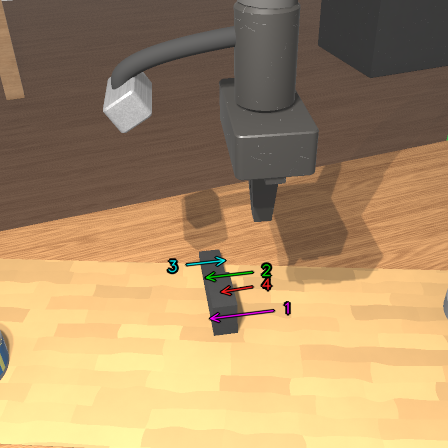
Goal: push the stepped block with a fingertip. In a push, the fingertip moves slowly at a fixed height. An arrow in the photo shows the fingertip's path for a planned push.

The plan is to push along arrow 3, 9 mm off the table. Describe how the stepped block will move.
It slides, and turns clockwise by about 25° (seen from above).
